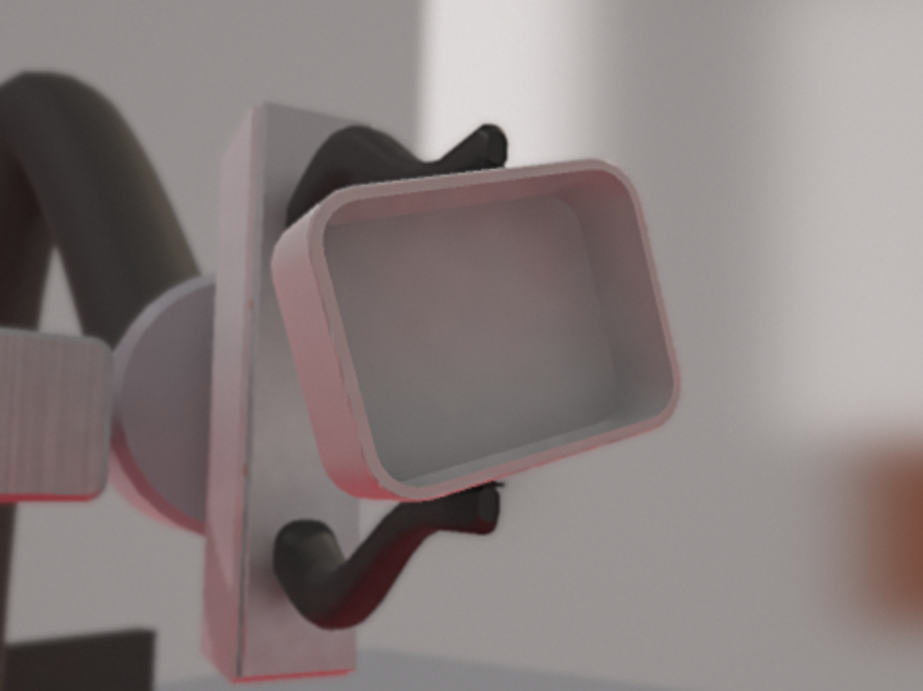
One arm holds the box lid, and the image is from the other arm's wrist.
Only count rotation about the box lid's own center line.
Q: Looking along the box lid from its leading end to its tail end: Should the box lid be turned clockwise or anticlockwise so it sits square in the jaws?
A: Clockwise

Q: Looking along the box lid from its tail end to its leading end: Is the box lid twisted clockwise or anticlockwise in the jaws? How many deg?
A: 17 degrees clockwise
